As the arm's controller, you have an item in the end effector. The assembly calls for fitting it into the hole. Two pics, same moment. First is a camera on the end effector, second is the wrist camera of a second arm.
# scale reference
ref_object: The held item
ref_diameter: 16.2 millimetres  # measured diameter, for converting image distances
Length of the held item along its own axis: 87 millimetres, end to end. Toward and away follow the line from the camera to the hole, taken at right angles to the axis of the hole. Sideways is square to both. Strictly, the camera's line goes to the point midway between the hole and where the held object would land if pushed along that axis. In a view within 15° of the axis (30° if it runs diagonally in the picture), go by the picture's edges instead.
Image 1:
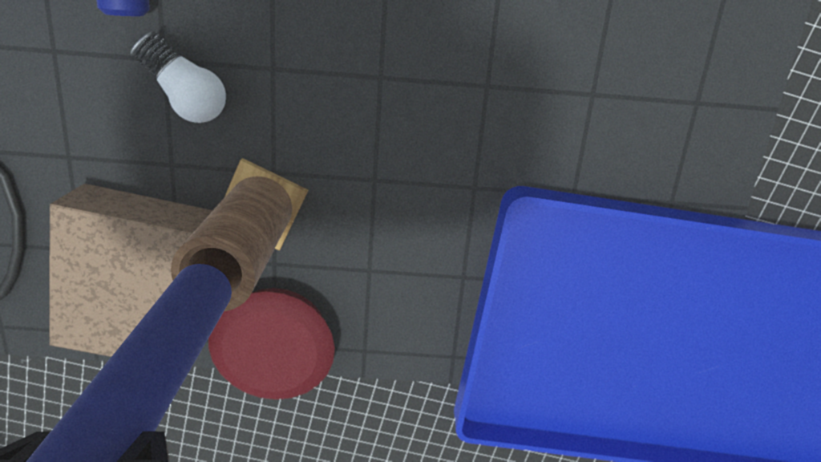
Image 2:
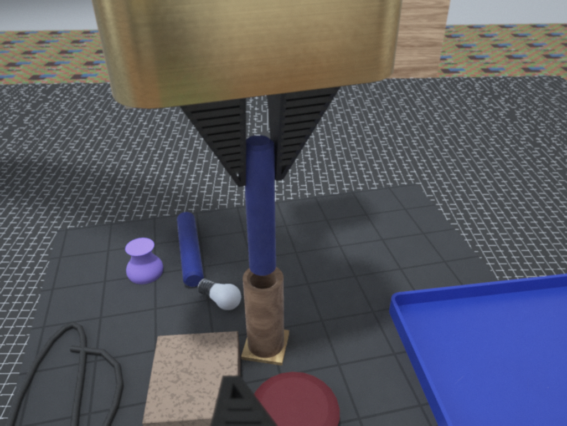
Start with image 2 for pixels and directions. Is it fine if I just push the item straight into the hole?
Yes. It's lined up and straight, so guide it straight in.
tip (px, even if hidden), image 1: [205, 286]
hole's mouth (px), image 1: [212, 275]
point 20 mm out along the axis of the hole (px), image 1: [190, 307]
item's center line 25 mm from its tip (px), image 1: [174, 332]
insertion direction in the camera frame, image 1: [0.00, -0.37, 0.93]
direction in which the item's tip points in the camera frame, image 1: [0.00, -0.37, 0.93]
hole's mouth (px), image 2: [263, 277]
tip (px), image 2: [262, 268]
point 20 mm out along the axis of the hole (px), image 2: [262, 252]
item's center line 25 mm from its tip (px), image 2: [261, 236]
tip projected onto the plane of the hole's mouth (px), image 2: [263, 277]
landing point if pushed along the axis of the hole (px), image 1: [212, 275]
